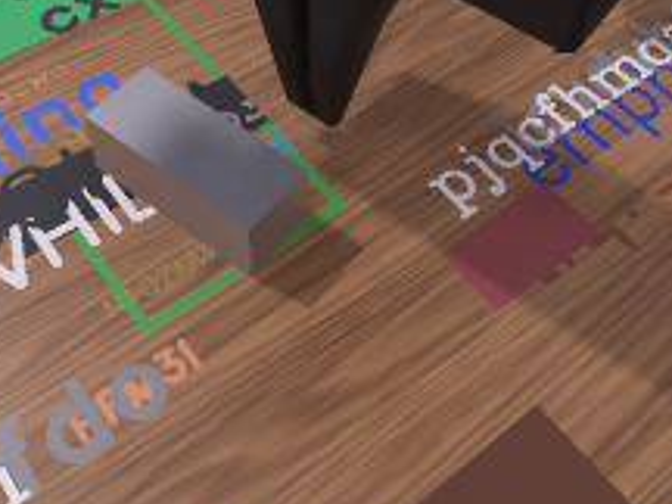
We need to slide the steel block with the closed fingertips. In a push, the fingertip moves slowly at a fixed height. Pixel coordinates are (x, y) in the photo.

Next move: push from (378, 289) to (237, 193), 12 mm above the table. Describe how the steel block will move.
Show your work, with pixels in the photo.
In the photo, it goes mostly left.
The center of mass is at (196, 168).
The push's line passes through the center of mass.
Pushing left, through the center of mass, slides it with almost no turn.
Answer: It slides along with almost no turn.
